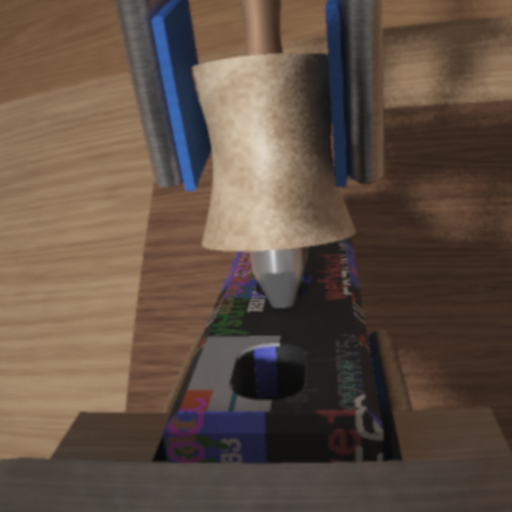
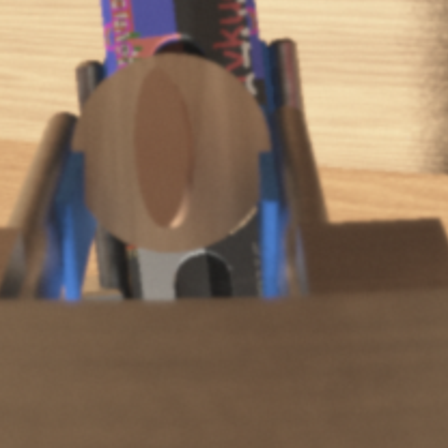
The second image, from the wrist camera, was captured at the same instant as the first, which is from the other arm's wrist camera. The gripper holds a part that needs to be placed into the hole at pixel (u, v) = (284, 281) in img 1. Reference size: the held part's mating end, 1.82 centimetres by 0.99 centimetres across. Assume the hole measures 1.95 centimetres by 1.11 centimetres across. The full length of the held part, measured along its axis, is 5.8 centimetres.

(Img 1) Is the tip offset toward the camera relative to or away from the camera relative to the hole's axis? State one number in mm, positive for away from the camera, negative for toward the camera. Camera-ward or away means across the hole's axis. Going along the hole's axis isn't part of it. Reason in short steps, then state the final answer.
Tip at [284, 302], hole at [284, 281]
Gap along the axis ≈ 1.2 mm
Pushed straight in, it lands at [284, 308]
Its miss has a component of 26.3 px toward the camera
Scale that way ≈ 1.62 px/mm
Offset = 26.3 / 1.62 = 16.2 mm
Answer: -16.2
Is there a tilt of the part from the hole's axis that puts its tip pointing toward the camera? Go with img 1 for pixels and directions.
Yes
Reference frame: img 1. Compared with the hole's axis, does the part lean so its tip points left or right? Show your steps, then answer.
Tip at [284, 302]
50 mm back along its center line: [264, 43]
If it were straight, that would be at [275, 40]
The difference has a component of 11.4 px left
At about 5.47 px/mm, that's 11.4 / 5.47 = 2.1 mm
Its back end leans asin(2.1 / 50) = 2° that way, so its tip points right
Answer: Right
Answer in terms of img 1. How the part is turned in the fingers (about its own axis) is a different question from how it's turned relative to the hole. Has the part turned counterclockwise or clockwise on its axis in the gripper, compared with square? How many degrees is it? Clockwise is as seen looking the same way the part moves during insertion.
Counterclockwise, 2°
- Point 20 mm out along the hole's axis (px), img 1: [280, 192]
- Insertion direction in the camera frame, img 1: [0.02, 0.94, 0.35]
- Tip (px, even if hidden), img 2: [194, 166]
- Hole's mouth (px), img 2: [181, 85]
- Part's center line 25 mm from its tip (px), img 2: [183, 160]
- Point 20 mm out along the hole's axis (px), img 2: [177, 82]
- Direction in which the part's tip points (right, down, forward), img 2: [0.09, 0.14, 0.99]
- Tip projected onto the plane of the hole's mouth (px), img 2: [194, 166]
